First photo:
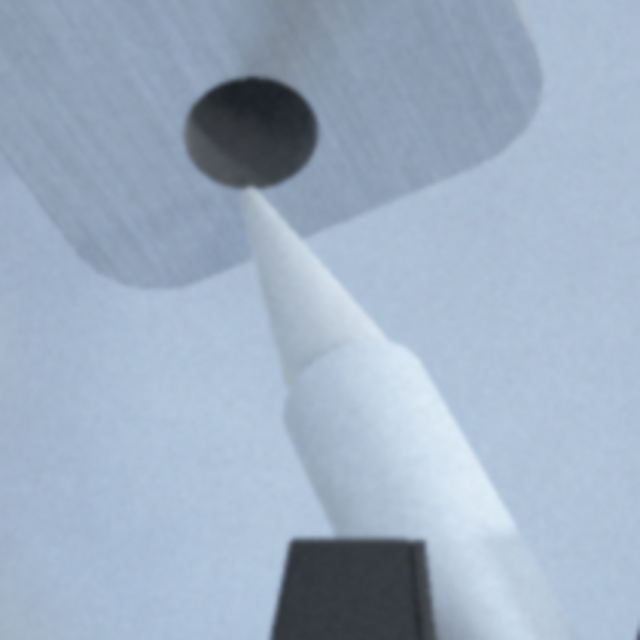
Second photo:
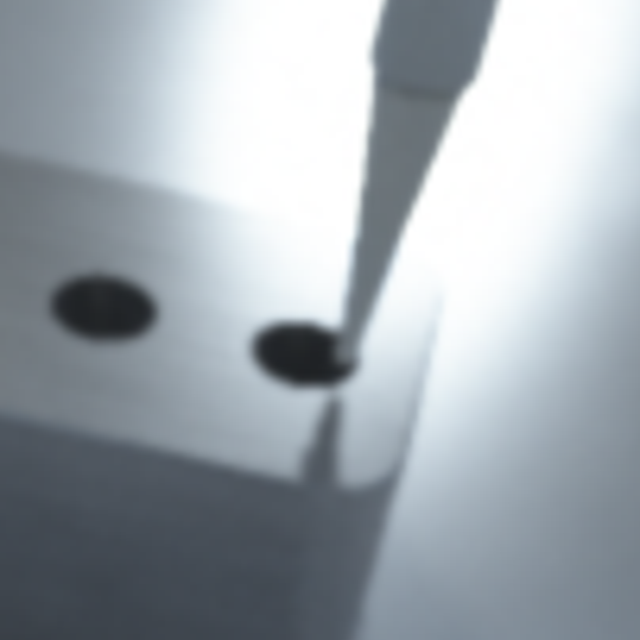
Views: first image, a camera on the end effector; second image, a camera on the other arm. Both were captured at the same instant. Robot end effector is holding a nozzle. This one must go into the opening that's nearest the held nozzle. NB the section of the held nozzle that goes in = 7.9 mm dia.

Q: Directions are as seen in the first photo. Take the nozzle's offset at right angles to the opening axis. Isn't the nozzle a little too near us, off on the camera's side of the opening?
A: No
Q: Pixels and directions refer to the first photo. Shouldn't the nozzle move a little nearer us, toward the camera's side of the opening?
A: Yes
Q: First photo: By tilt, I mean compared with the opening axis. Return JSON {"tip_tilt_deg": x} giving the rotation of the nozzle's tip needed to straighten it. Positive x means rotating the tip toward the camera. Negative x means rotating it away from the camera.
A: {"tip_tilt_deg": 6}
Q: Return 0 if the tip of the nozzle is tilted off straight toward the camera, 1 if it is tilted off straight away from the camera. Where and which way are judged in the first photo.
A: 1
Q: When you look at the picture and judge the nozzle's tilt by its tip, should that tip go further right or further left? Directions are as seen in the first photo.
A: The tip should go further right.
